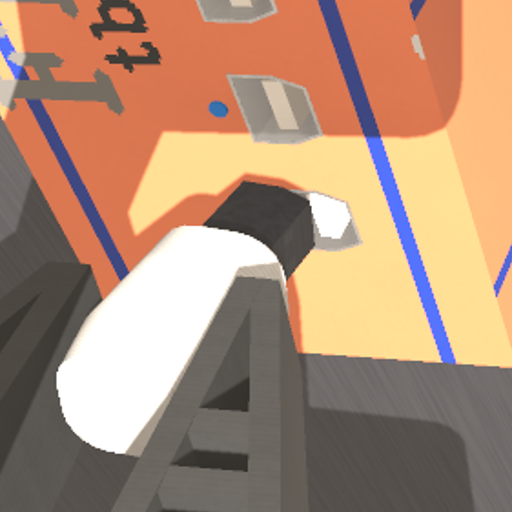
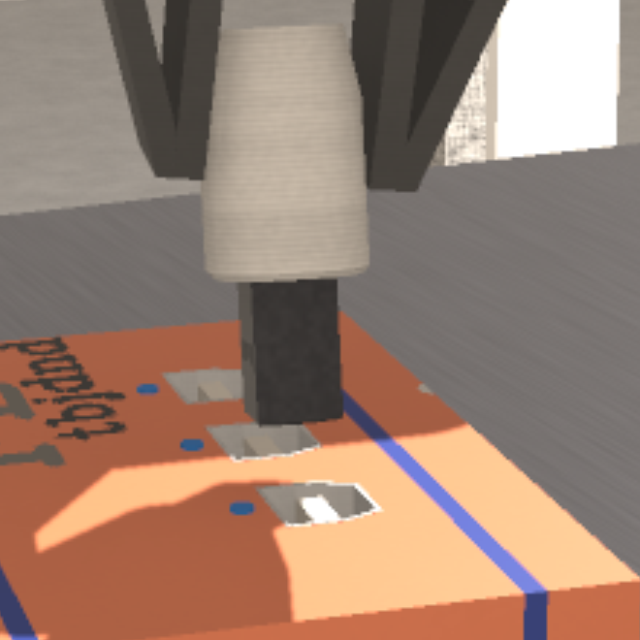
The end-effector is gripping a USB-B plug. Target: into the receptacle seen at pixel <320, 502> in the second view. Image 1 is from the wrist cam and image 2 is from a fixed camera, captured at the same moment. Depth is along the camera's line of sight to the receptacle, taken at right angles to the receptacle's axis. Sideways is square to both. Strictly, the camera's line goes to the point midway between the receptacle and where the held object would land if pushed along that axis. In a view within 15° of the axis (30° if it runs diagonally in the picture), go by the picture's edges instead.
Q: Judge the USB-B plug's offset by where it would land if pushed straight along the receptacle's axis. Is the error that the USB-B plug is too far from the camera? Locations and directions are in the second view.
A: Yes

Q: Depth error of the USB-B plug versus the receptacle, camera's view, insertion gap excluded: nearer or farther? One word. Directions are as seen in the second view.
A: farther

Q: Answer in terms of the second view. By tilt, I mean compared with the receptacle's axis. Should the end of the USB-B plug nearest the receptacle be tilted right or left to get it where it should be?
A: left

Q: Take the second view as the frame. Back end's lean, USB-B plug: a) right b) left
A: b

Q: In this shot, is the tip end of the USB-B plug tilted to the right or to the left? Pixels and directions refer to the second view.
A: It's tilted to the right.

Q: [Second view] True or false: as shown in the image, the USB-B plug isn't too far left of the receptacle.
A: False

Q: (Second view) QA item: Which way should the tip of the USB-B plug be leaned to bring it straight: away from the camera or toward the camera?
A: The tip should be leaned 11° away from the camera.

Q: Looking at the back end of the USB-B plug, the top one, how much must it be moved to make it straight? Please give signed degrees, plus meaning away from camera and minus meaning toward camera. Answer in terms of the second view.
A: -11°
